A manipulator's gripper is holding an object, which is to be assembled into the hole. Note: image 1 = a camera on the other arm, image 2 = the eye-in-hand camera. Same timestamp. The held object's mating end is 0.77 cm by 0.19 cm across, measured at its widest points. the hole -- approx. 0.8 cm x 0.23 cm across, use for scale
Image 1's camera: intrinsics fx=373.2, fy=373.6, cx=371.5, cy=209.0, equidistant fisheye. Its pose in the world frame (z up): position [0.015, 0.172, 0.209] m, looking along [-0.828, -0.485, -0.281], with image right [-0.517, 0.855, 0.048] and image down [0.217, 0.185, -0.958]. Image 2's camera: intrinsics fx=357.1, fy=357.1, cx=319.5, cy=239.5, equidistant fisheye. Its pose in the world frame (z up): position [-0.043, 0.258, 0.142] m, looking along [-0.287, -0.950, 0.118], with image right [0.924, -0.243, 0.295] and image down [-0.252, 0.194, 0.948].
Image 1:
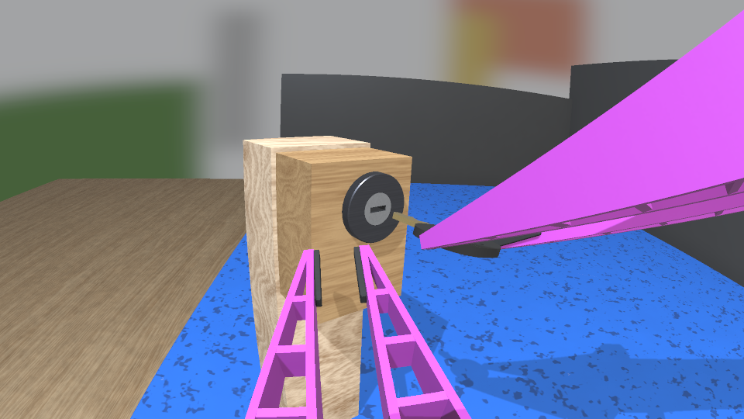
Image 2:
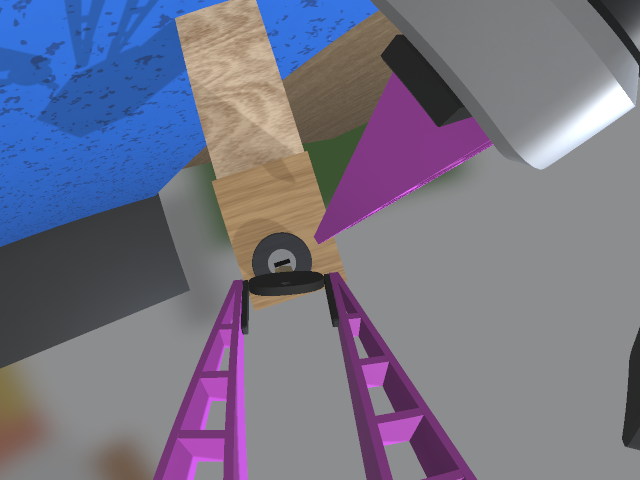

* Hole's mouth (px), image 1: [378, 209]
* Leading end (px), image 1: [395, 214]
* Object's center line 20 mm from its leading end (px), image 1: [431, 229]
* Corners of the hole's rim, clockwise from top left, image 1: [370, 207], [385, 205], [385, 210], [370, 213]
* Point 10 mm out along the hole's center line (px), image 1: [394, 215]
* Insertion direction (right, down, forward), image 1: [-0.61, -0.25, 0.75]
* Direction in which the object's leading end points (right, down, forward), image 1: [-0.58, -0.25, 0.77]
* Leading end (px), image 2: [282, 268]
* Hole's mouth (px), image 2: [282, 263]
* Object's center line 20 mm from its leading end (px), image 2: [284, 276]
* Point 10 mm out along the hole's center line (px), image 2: [282, 266]
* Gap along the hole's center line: 10.7 mm
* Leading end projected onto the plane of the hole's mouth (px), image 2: [282, 264]
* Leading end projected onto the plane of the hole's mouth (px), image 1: [378, 207]
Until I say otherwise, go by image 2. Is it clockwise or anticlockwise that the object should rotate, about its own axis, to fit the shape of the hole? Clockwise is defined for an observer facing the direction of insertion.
Anticlockwise
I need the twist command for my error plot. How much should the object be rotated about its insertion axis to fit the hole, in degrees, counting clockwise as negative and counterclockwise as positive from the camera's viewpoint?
14°
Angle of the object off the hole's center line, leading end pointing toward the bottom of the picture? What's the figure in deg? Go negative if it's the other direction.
0
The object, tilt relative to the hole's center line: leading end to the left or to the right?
Left
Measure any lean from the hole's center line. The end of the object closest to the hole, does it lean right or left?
It leans left.
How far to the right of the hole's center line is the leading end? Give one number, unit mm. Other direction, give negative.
0.2
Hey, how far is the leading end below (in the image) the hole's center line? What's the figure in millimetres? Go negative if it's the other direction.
0.6
